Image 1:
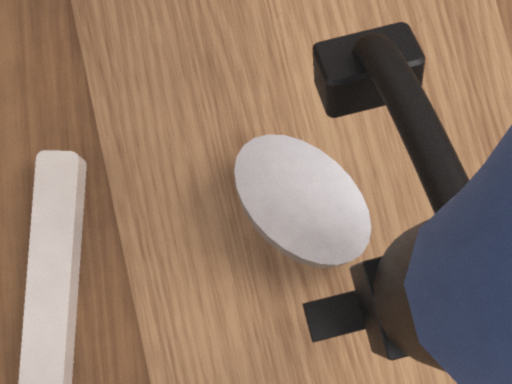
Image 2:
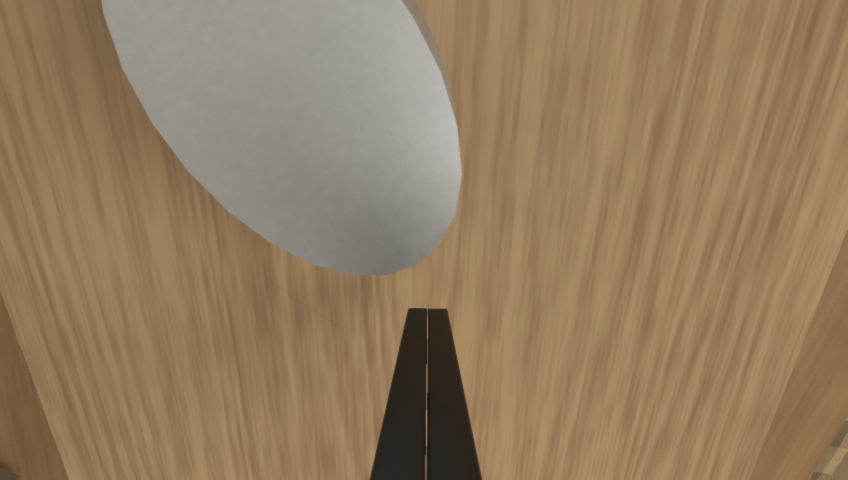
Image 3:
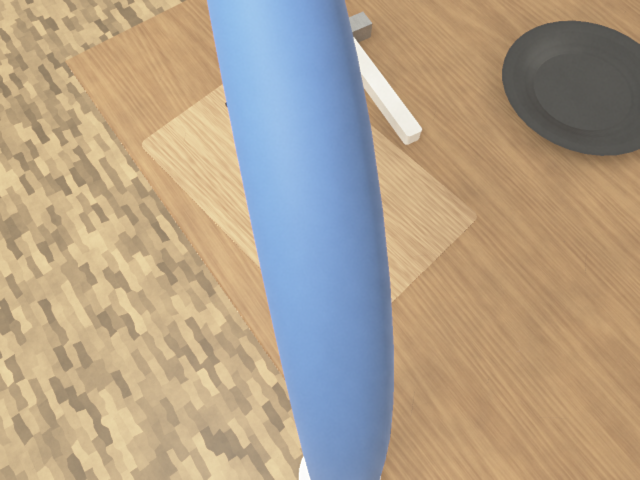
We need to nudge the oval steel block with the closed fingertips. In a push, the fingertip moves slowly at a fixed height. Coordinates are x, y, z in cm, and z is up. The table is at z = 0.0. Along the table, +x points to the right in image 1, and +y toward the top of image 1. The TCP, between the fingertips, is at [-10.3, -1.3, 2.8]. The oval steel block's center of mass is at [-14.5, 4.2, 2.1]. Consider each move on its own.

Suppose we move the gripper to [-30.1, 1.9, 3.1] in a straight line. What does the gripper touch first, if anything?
Nothing

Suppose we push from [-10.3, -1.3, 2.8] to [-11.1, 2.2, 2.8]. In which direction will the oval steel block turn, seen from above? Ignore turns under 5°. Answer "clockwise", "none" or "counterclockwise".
counterclockwise

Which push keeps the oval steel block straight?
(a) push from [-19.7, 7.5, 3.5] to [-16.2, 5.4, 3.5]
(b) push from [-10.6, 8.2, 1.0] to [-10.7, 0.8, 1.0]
(a)

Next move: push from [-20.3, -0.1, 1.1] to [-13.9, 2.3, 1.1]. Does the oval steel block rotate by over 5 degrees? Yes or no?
Yes

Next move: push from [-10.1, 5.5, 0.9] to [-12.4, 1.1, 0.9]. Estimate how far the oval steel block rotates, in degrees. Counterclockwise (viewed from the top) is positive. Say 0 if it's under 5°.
-39

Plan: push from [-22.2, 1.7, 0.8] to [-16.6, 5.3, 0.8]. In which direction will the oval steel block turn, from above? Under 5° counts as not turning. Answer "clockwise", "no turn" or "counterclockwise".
clockwise
